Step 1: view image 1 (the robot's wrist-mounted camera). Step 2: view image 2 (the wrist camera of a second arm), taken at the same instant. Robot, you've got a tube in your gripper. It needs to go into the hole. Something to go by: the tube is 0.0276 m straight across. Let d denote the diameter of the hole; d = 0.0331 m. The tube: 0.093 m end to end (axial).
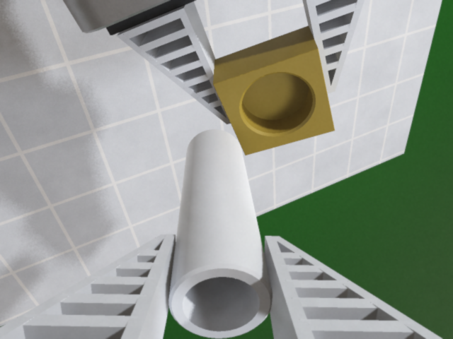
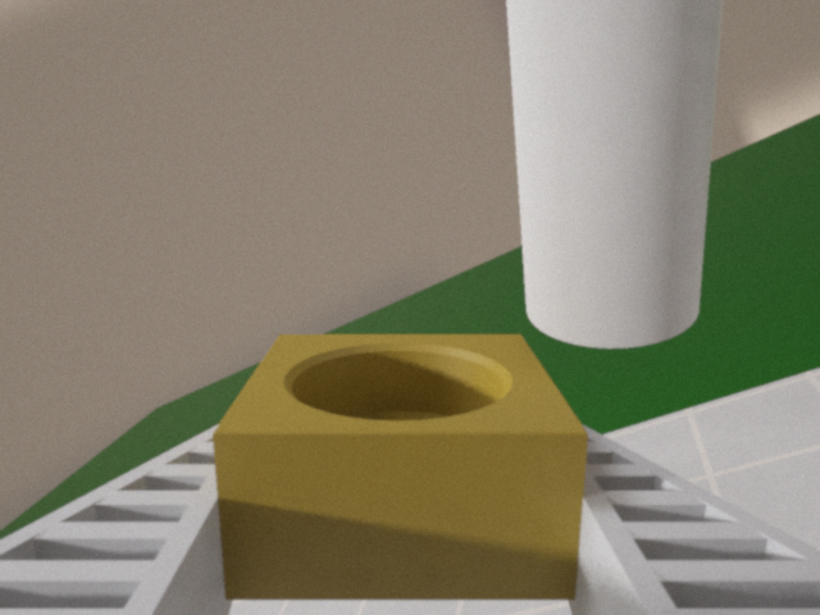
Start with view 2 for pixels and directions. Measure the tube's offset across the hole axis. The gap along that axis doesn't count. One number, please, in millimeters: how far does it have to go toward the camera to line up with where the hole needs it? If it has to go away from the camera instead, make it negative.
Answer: +17 mm
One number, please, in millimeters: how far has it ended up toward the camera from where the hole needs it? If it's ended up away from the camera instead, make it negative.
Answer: -17 mm
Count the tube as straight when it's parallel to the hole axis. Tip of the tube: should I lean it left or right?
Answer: Left.
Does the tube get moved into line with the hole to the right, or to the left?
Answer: left
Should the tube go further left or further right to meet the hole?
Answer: left
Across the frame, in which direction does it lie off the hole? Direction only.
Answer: right
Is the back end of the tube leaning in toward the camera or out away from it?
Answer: toward
